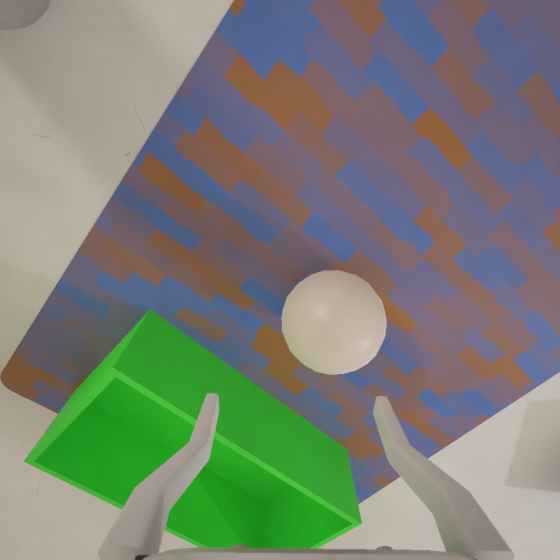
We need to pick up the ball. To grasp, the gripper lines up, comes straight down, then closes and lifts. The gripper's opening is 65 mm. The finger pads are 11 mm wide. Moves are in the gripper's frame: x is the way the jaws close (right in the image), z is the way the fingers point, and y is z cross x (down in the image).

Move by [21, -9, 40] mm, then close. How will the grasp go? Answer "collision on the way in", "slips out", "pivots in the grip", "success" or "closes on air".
success
